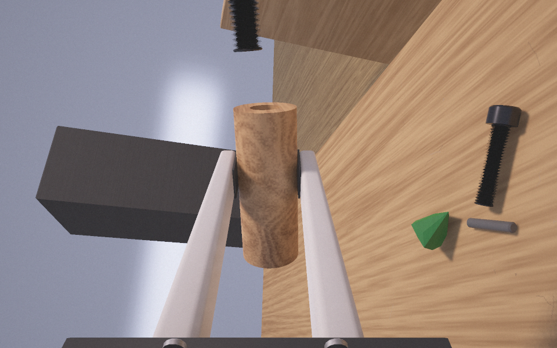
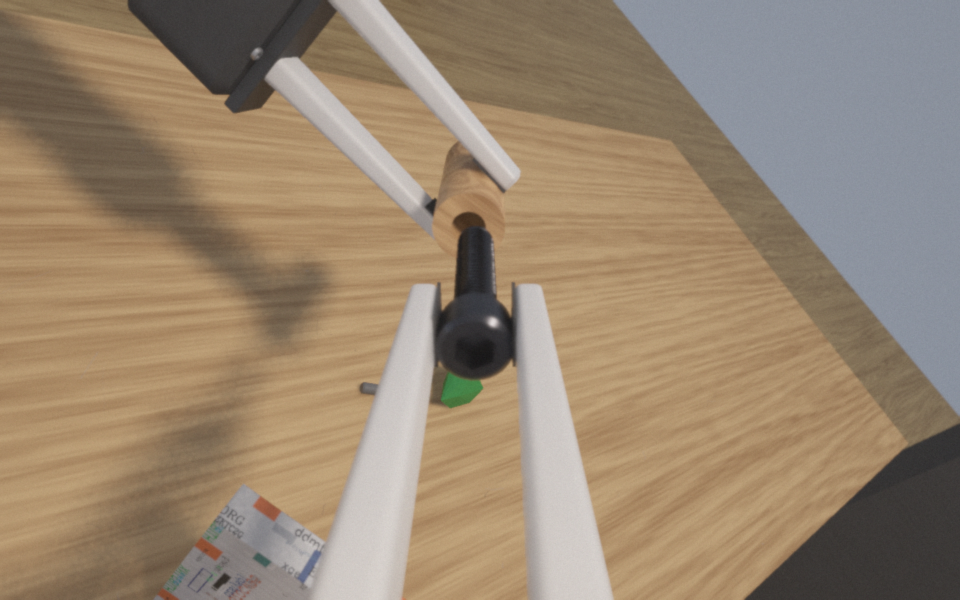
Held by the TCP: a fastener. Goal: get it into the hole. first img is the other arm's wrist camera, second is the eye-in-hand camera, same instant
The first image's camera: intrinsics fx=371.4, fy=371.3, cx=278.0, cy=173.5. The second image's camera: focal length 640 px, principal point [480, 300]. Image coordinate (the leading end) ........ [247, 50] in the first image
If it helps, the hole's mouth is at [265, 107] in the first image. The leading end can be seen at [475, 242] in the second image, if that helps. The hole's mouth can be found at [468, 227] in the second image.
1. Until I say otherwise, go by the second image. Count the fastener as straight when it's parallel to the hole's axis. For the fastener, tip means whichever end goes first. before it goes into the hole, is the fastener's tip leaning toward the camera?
no
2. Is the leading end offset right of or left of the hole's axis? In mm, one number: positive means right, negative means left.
2.8
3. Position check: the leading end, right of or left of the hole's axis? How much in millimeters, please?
2.8 mm right
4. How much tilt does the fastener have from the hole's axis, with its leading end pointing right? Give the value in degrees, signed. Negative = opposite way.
-1.2
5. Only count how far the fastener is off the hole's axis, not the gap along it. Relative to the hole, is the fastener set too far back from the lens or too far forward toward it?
Too far forward toward the lens, 5.2 mm.
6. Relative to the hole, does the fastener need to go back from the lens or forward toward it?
Back from the lens, 5.2 mm.
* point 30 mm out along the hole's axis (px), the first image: [261, 29]
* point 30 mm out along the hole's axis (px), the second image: [465, 266]
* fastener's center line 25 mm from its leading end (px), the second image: [475, 275]
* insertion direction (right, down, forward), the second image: [0.02, -0.51, 0.86]
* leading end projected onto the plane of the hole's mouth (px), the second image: [477, 215]
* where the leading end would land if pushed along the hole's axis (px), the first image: [250, 108]
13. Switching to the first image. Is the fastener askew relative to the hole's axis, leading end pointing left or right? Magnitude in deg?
2.5° right
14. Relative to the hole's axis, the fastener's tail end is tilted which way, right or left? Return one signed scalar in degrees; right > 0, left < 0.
-2.5
